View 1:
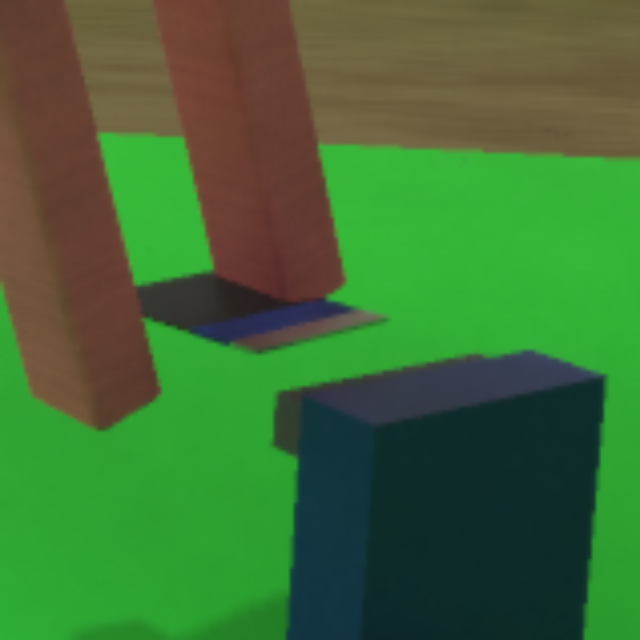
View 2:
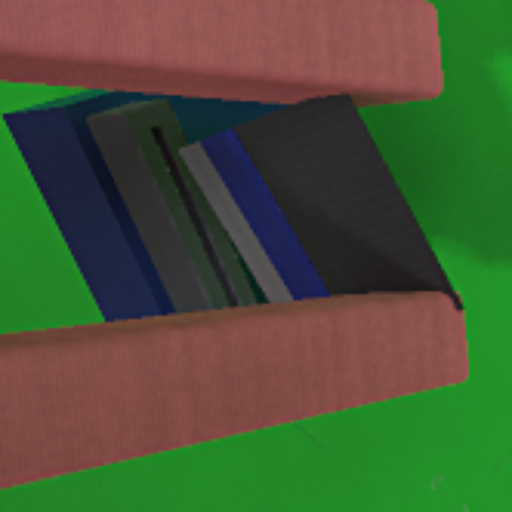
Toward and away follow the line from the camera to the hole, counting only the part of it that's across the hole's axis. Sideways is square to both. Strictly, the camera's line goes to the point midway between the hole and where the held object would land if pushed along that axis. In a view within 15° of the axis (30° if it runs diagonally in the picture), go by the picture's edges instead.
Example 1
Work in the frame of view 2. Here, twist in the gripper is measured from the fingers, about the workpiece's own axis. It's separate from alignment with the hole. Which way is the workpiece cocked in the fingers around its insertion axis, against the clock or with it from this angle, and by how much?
Against the clock, 21°
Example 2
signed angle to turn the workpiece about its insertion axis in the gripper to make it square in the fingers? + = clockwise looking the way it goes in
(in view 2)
+21°
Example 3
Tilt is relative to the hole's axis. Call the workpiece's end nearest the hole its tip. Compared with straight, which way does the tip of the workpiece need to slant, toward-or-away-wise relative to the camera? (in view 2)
Toward the camera
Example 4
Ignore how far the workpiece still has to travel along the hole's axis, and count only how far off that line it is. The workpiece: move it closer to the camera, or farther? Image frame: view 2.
Farther
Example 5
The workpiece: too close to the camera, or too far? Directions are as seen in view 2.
Too close
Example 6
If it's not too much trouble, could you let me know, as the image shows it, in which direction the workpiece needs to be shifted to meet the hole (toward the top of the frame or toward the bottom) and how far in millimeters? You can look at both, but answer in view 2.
Toward the top of the frame, 3 mm
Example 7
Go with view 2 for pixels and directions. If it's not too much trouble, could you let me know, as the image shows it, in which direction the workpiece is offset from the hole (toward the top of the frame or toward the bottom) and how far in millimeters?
Toward the bottom of the frame, 3 mm
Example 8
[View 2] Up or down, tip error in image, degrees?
Down 9°
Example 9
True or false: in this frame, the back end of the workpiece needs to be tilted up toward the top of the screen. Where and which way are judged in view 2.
False
